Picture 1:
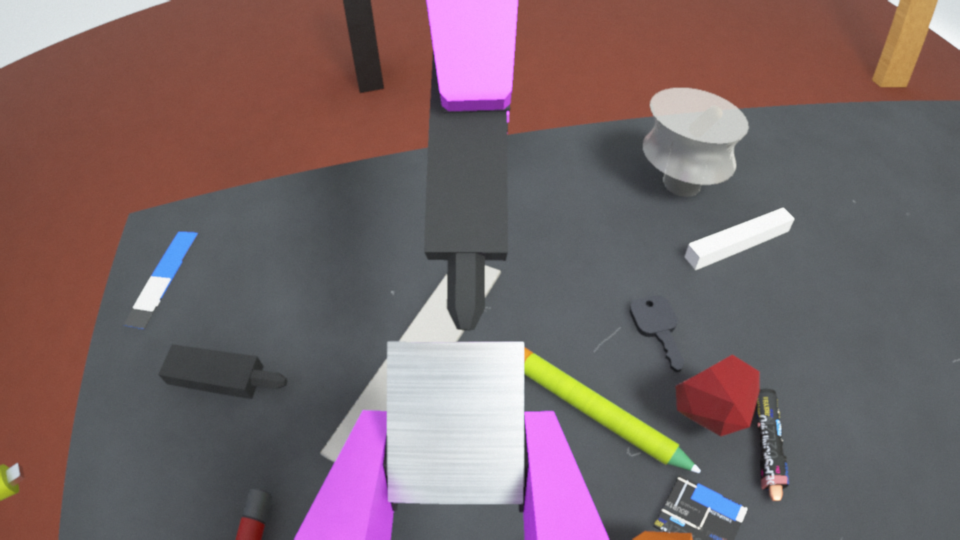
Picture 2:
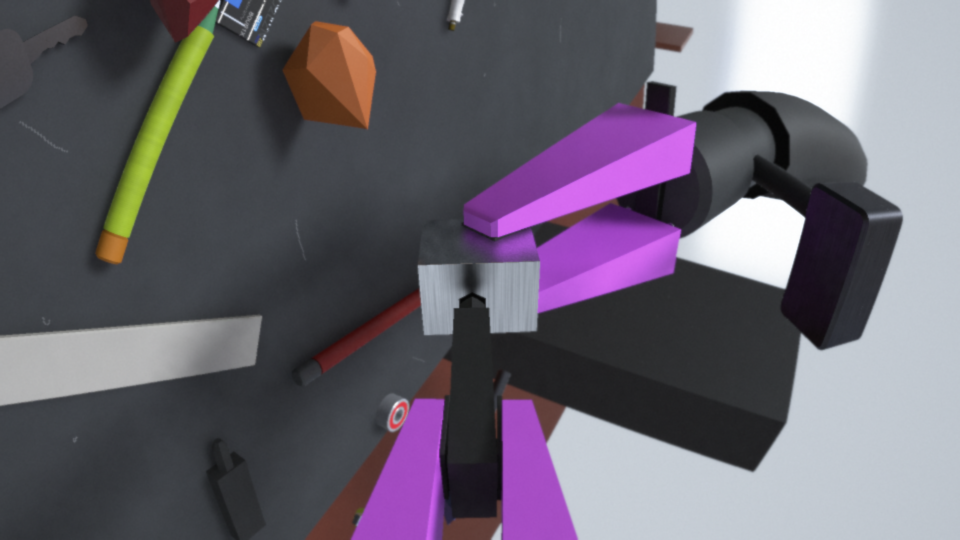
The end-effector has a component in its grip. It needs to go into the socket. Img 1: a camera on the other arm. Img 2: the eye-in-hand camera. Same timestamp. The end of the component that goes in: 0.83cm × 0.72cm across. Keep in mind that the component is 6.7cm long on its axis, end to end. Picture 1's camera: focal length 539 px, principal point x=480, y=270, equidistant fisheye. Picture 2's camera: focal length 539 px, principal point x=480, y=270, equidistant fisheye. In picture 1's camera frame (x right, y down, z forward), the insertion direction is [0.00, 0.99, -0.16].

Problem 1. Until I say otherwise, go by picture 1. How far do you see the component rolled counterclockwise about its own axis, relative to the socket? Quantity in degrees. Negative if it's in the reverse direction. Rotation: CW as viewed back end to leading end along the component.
0

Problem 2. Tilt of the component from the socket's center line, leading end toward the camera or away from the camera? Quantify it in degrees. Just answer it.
toward, 1 degree
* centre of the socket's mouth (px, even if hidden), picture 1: x=451, y=344
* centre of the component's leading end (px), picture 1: x=465, y=329
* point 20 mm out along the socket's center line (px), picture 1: x=451, y=252
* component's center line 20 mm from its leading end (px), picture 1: x=466, y=239
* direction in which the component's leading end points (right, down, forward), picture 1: [-0.01, 0.98, -0.18]
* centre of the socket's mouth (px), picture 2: x=472, y=305
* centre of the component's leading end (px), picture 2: x=472, y=302
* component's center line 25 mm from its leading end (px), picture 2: x=472, y=357
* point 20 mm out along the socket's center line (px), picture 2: x=474, y=347
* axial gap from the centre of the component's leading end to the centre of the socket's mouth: 3 mm
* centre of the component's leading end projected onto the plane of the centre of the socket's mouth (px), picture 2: x=471, y=296
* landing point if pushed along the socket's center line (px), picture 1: x=465, y=344

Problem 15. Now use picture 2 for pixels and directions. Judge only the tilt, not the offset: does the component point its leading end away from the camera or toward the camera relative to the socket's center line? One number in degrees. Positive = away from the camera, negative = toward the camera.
1

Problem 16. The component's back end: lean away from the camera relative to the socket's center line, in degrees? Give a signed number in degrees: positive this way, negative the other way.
-1
